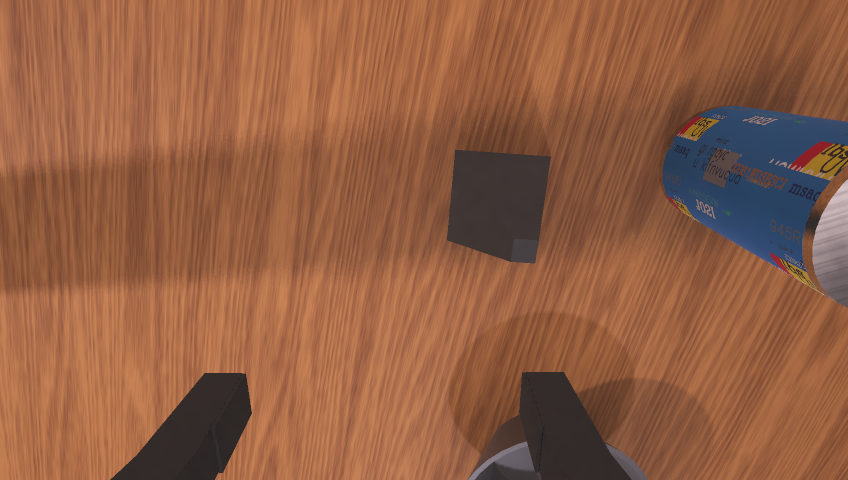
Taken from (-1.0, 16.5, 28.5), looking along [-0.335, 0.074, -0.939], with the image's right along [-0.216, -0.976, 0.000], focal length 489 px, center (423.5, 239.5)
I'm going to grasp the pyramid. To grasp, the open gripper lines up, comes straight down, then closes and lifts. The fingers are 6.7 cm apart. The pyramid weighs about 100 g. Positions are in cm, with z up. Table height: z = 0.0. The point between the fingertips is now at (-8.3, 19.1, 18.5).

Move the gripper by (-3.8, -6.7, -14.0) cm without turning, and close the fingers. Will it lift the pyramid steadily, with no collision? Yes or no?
No

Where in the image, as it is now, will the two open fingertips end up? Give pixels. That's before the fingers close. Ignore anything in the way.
(481, 261) and (607, 260)

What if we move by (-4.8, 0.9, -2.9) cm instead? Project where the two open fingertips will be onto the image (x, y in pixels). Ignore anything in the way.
(300, 460) and (499, 459)
